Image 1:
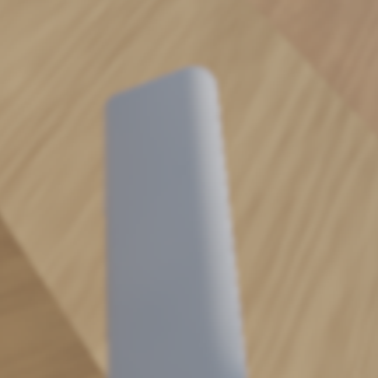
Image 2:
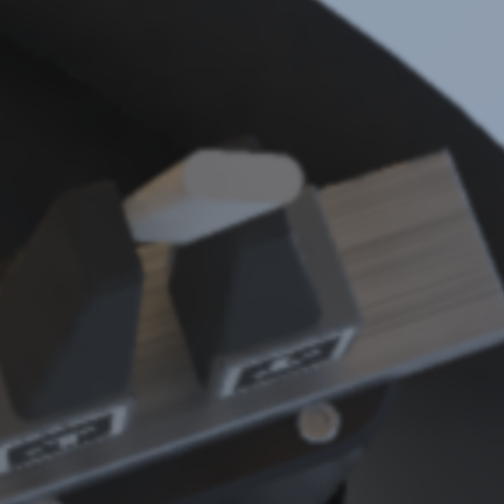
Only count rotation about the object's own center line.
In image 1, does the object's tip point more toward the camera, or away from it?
Away
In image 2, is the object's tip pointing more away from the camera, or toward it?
Toward
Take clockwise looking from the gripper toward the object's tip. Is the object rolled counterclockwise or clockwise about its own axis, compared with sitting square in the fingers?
Counterclockwise
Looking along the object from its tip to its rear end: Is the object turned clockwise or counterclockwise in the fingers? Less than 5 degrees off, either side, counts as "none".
Clockwise
